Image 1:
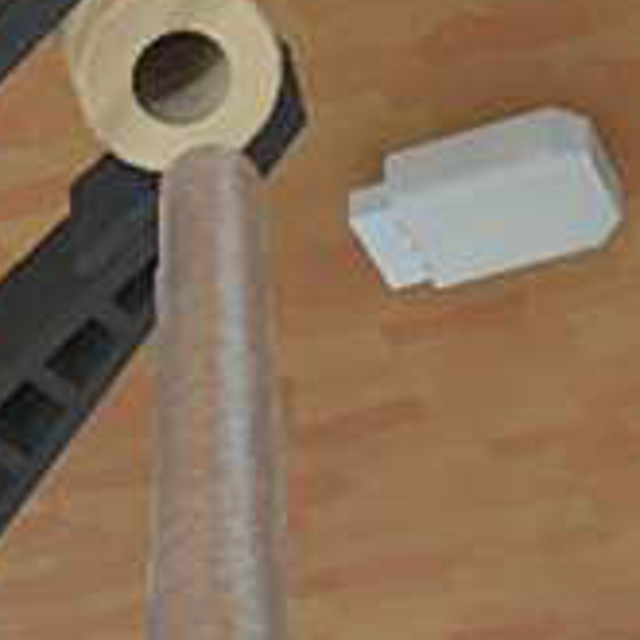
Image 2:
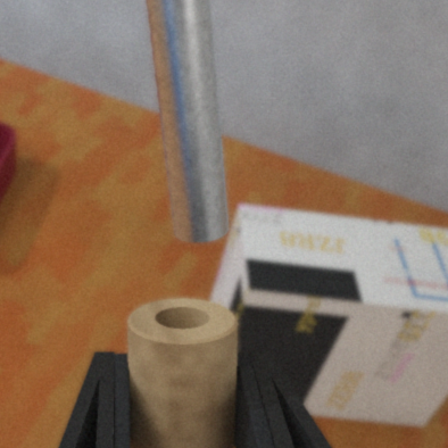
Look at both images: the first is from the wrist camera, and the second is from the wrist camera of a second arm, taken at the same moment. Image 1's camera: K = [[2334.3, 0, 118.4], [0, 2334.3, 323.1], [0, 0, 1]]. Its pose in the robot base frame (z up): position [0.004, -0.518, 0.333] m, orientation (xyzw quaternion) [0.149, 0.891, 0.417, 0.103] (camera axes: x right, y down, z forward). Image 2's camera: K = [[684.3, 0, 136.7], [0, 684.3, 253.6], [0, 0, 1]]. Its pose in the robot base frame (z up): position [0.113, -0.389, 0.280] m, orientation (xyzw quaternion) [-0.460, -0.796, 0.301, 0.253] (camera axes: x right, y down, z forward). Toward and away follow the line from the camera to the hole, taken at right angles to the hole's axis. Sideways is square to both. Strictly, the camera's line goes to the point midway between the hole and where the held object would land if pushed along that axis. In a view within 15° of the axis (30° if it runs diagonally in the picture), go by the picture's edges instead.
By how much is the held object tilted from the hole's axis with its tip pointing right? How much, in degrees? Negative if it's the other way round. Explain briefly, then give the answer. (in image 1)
Tip at (211, 191)
50 mm back along its center line: (220, 588)
If it were straight, that would be at (387, 568)
The difference has a component of 158.9 px left
At about 19.53 px/mm, that's 158.9 / 19.53 = 8.1 mm
Its back end leans asin(8.1 / 50) = 9° that way, so its tip points right
So: 9

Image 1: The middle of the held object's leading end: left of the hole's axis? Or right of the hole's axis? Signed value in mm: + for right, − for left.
-1.6

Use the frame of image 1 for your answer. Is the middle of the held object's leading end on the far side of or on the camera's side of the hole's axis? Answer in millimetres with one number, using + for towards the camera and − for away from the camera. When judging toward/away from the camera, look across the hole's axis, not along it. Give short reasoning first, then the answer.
Image 1: tip at (211, 191), hole at (181, 78)
Image 2: tip at (201, 230), hole at (182, 317)
Let g be the gap along the axis, d the offset away from image 1's camera, and s the offset to the right in image 1
s ≈ -1.6 mm
In image 1 it looks 8.0 mm out along the axis: 0.38 g + 0.92 d + 0.01 s = 8.0
In image 2 it looks 11.3 mm out along the axis: 0.92 g - 0.13 d + 0.38 s = 11.3
Solving: g = 13.4 mm, d = 3.2 mm
So: -3.2
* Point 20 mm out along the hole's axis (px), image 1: (232, 180)
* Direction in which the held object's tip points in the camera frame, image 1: [0.03, -0.46, 0.89]
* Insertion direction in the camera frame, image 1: [-0.14, -0.44, 0.89]
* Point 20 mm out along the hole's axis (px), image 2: (182, 176)
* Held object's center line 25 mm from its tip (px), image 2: (181, 32)
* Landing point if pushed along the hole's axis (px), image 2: (200, 325)
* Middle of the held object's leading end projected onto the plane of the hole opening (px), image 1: (179, 122)

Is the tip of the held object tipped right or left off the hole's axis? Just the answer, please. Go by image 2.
Right
